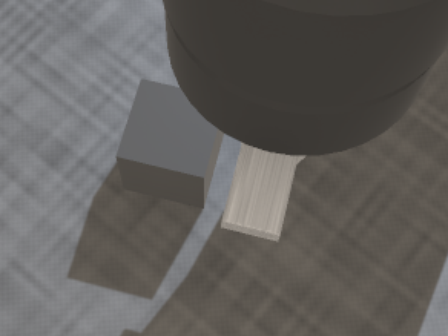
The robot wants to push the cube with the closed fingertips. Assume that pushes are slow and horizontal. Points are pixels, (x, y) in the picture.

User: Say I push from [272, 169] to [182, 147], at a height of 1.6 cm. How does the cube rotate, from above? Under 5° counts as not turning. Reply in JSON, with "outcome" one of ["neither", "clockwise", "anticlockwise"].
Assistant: {"outcome": "neither"}
